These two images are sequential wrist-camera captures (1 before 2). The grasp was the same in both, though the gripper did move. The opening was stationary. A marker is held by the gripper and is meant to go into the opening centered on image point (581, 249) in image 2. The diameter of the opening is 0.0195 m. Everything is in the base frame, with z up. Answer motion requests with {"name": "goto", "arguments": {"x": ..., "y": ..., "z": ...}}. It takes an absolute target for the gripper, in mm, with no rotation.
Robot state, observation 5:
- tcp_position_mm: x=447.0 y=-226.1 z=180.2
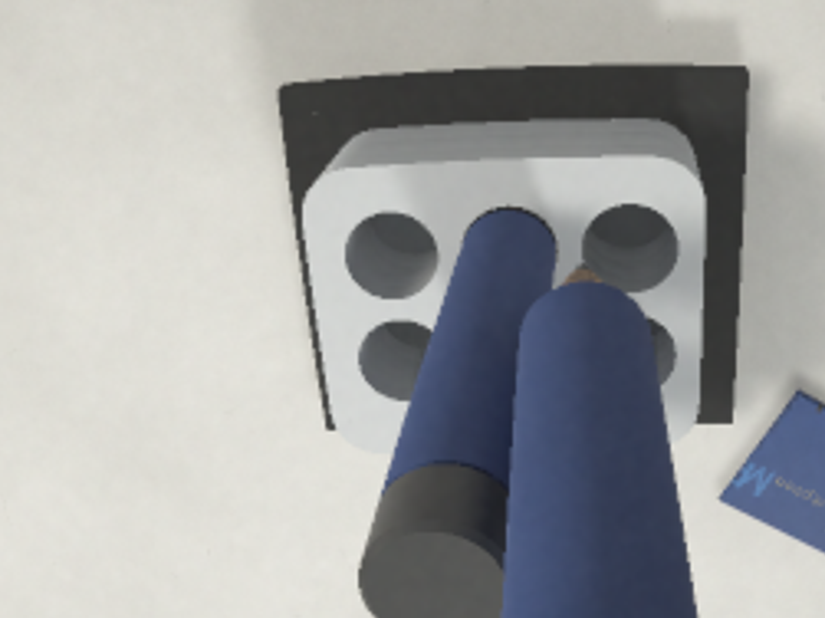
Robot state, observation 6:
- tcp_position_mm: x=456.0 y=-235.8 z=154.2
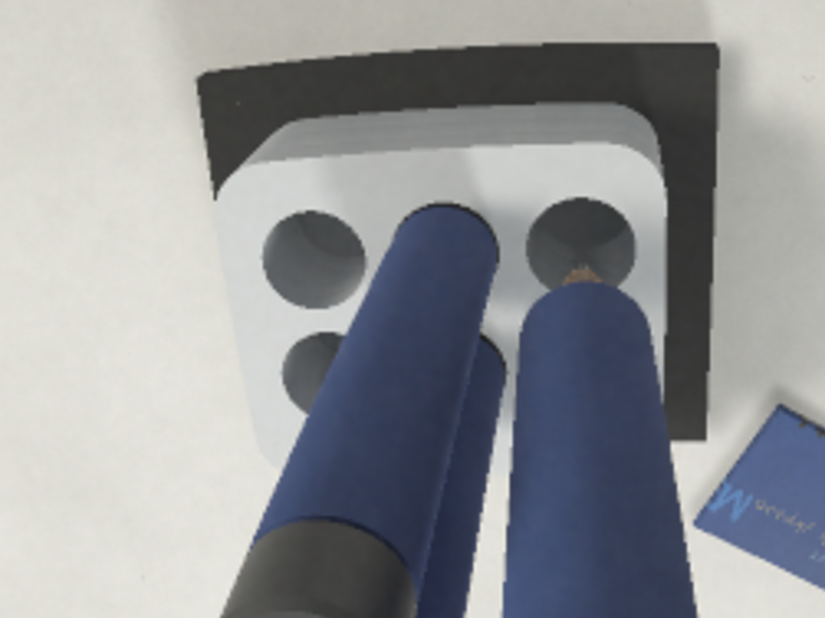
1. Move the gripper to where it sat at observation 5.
{"name": "goto", "arguments": {"x": 447.0, "y": -226.1, "z": 180.2}}

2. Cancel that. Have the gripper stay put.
{"name": "goto", "arguments": {"x": 456.0, "y": -235.8, "z": 154.2}}
